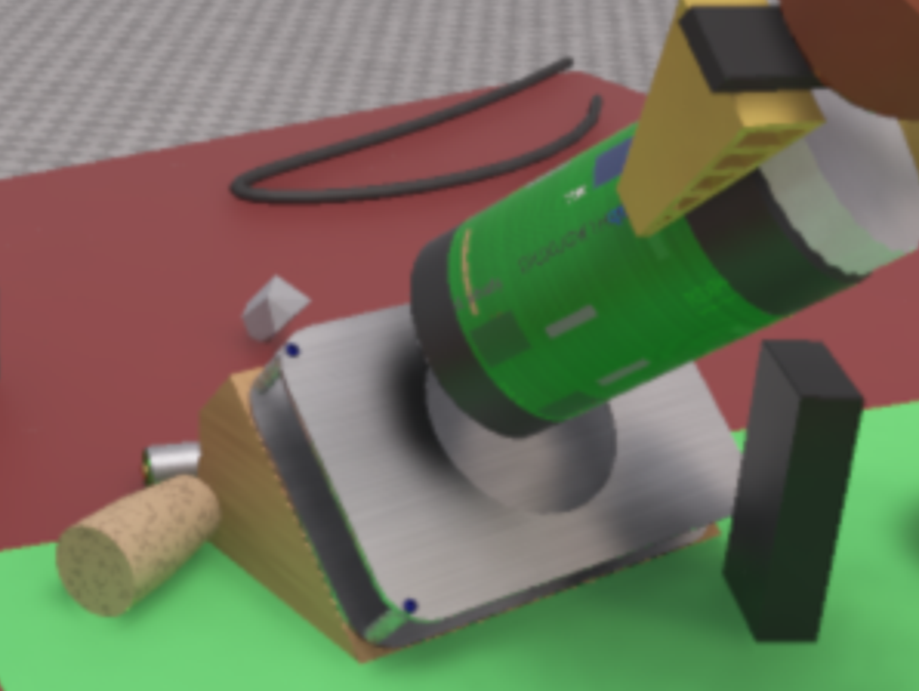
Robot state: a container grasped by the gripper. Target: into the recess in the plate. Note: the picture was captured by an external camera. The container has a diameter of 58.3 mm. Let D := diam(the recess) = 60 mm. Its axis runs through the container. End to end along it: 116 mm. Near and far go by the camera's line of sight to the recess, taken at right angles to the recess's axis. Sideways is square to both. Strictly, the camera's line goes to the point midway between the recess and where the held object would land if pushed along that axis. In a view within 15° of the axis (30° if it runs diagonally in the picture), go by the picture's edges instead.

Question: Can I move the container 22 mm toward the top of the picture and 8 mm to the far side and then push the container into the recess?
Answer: No. That move goes the wrong way. Swing the container's back end 13° toward the top of the picture and 14° to the near side, pivoting on its leading end. Move the container 22 mm toward the bottom of the picture and 8 mm to the far side. Then slide it straight in.

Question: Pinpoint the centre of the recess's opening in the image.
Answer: [523, 413]

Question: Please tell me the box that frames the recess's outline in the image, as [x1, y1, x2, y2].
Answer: [426, 316, 616, 513]

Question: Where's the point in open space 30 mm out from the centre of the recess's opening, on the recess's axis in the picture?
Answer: [581, 363]

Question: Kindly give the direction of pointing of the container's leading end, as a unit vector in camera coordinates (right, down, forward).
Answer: [-0.70, 0.36, 0.62]

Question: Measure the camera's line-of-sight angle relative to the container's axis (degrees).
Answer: 56°

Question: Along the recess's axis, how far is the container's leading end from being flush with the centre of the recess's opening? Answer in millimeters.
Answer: 16 mm

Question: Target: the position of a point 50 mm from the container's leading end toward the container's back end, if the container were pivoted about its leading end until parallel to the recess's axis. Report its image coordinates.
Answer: [580, 244]

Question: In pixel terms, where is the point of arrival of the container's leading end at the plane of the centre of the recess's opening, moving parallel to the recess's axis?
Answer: [452, 365]

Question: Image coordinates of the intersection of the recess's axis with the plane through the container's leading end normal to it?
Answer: [553, 387]
